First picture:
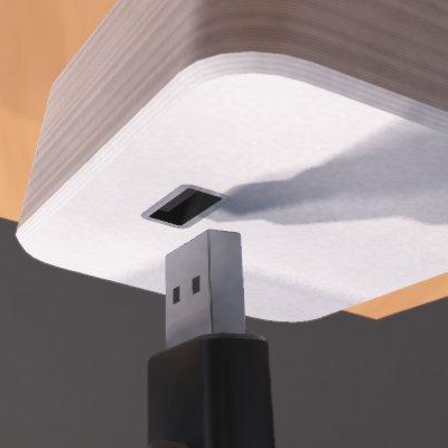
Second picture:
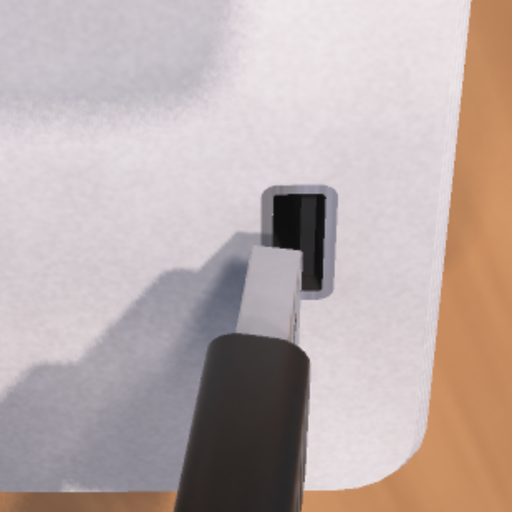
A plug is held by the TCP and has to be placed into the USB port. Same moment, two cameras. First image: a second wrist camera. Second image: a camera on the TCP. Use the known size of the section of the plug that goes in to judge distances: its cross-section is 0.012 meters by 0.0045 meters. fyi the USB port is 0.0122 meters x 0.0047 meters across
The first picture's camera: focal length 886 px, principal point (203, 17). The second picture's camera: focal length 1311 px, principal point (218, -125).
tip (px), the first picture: (201, 243)
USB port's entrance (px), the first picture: (184, 207)
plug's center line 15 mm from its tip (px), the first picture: (205, 375)
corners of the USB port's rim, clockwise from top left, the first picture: (147, 216), (188, 187), (223, 197), (180, 225)
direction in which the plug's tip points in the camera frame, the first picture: [-0.03, -0.86, 0.50]
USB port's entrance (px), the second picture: (298, 243)
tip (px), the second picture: (275, 294)
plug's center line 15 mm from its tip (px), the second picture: (253, 439)
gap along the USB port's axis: 4.5 mm
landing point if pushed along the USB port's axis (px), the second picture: (274, 256)
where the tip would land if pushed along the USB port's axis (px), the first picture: (205, 208)
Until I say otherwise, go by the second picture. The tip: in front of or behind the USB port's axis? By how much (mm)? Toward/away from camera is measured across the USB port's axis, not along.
1.5 mm behind
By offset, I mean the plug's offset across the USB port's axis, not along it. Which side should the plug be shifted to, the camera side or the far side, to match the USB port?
The camera side, 1.5 mm.
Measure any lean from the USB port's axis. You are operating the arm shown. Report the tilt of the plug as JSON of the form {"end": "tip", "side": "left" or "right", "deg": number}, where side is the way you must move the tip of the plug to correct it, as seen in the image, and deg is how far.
{"end": "tip", "side": "left", "deg": 9}
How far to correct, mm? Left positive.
-2.3 mm
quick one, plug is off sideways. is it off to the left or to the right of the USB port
to the left
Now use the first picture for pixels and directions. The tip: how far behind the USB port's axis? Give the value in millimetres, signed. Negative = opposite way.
-0.6
